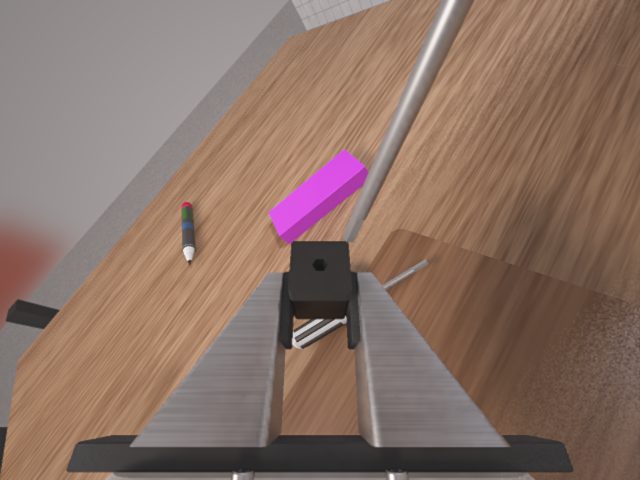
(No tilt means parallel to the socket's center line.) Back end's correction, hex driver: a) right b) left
b
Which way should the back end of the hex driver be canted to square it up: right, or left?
It should be canted left.
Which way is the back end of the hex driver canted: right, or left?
It's canted right.
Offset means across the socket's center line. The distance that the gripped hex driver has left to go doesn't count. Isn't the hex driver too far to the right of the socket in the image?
Yes
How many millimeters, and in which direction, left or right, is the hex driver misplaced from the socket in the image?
8.0 mm, right
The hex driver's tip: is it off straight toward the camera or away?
Toward, by 4°.
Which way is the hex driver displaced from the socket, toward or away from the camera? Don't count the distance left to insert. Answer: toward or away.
away
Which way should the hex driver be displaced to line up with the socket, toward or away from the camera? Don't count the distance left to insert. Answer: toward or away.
toward
